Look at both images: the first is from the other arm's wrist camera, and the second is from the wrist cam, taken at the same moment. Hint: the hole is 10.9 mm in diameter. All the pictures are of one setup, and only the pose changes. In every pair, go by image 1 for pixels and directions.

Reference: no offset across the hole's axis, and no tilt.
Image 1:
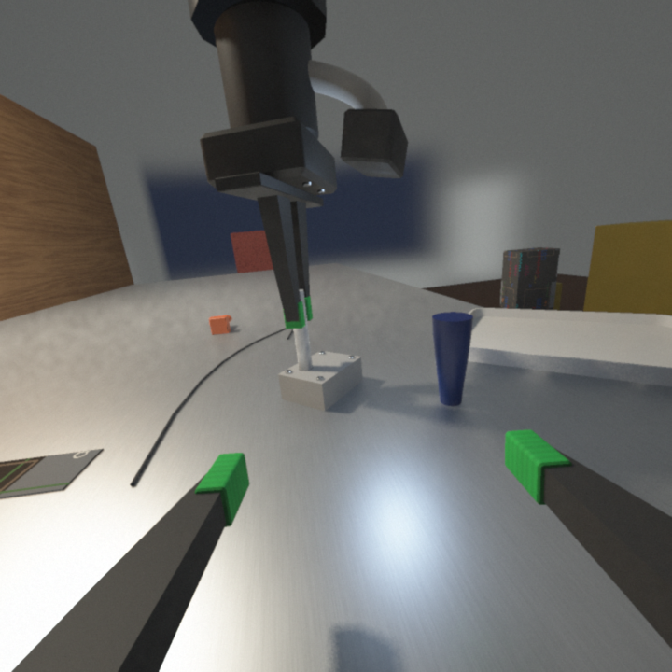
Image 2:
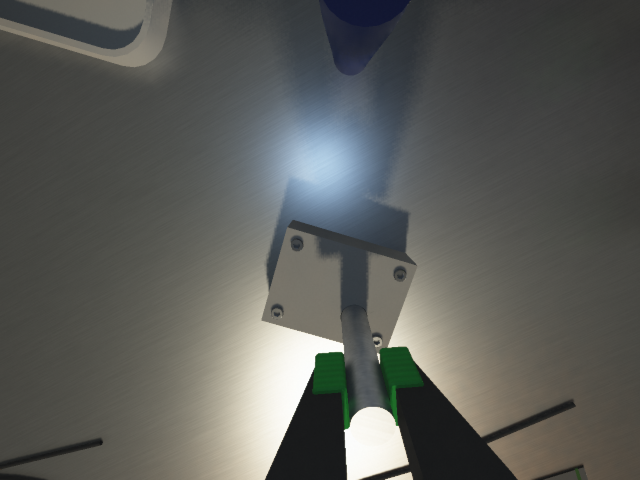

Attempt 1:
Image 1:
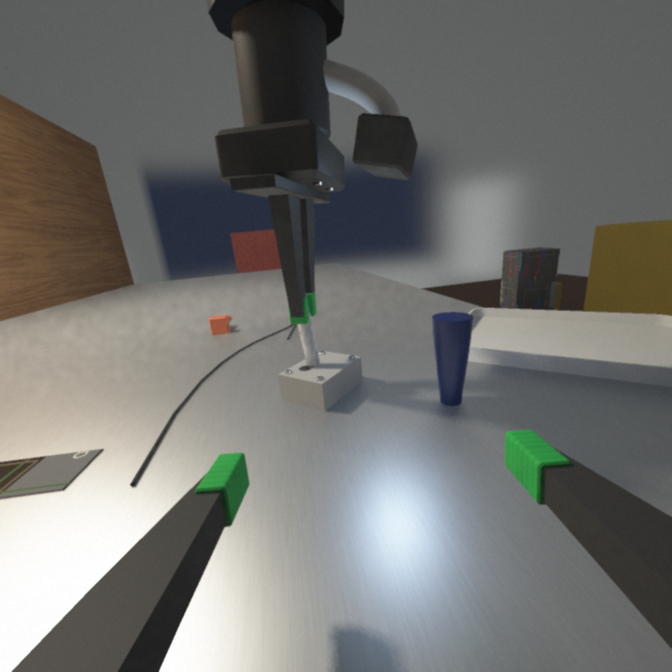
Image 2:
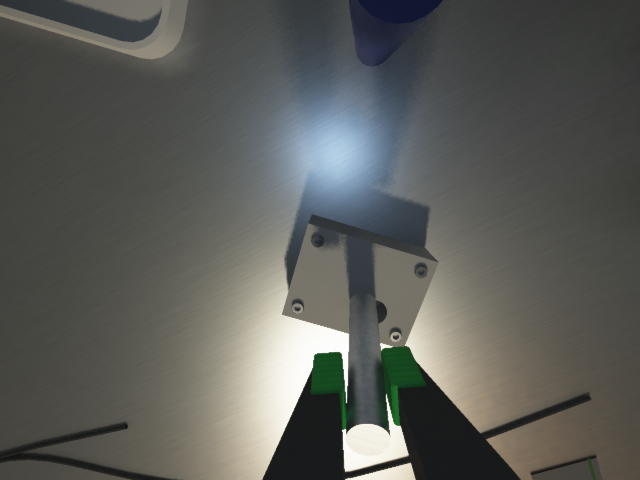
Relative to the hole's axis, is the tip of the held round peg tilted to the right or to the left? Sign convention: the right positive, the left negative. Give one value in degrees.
5
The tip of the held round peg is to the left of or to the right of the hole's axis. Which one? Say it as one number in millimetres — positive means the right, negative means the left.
6.3
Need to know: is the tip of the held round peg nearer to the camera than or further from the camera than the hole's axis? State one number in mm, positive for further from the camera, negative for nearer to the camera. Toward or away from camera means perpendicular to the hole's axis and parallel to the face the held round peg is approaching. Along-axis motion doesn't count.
2.3
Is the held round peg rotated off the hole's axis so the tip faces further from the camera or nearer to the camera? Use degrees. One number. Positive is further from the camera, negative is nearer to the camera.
-6
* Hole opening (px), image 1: (305, 368)

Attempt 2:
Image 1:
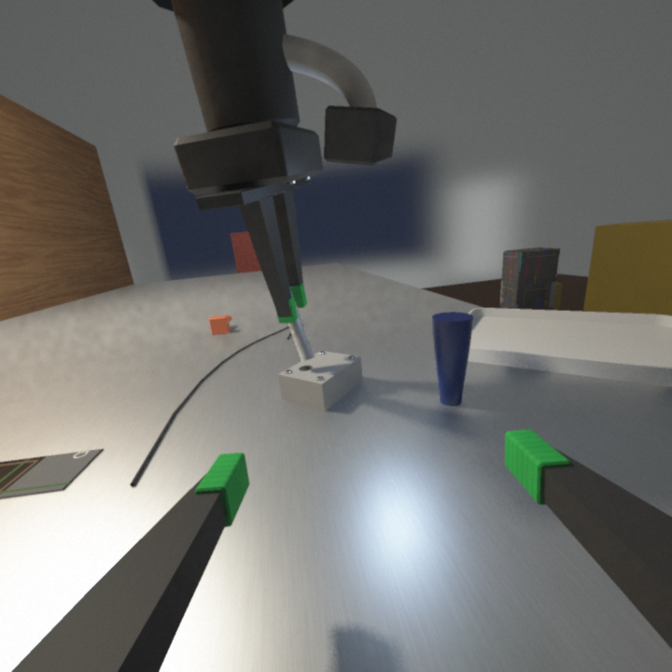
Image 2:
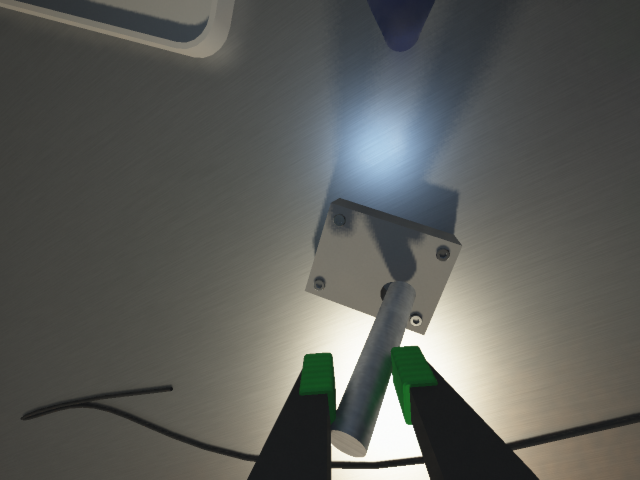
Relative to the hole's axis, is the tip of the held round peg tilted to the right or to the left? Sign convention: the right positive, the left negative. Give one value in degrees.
13
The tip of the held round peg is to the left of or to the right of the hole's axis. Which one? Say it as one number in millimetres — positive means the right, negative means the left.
2.9
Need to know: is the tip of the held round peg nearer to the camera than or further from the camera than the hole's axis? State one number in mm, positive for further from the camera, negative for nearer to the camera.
-4.7
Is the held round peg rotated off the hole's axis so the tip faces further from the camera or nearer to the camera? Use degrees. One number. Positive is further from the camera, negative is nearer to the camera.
-20
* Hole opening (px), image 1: (305, 368)
